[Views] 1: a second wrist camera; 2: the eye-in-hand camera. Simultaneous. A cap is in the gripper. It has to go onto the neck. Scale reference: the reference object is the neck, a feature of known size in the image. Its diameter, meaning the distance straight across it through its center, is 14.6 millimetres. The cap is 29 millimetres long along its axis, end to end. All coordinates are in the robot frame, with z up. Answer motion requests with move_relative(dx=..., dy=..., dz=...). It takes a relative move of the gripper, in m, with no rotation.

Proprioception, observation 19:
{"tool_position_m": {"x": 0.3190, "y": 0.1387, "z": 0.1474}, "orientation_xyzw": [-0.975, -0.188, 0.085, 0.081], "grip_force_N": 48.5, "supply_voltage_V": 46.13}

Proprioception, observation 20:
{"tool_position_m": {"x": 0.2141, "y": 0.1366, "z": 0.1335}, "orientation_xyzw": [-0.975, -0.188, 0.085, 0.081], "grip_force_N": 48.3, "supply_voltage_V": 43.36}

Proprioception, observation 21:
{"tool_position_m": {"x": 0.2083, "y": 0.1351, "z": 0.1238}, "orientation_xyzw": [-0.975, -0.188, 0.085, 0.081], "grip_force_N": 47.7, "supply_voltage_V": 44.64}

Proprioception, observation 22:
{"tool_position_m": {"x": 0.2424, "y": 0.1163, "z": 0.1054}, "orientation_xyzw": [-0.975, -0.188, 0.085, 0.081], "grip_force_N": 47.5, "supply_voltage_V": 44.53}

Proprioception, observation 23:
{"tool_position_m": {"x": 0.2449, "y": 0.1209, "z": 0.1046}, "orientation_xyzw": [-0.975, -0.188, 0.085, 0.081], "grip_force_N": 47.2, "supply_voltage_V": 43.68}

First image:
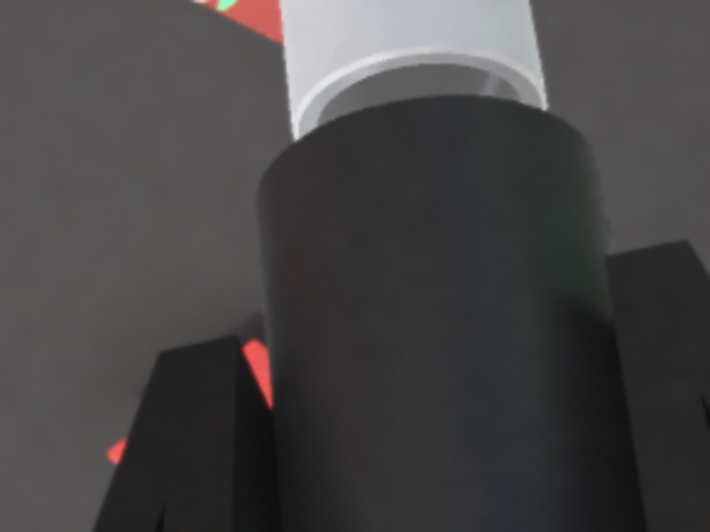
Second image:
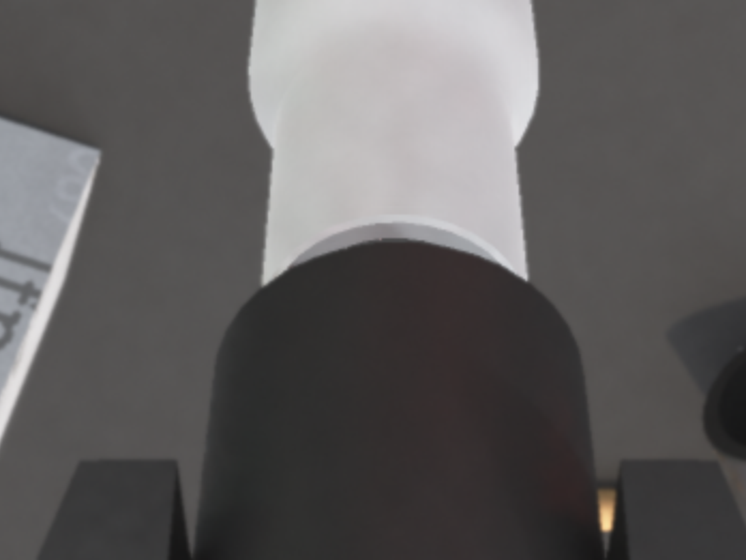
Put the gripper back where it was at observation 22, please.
move_relative(dx=-0.0025, dy=-0.0046, dz=0.0008)

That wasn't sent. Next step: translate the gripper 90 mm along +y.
move_relative(dx=0.0000, dy=0.0900, dz=0.0000)
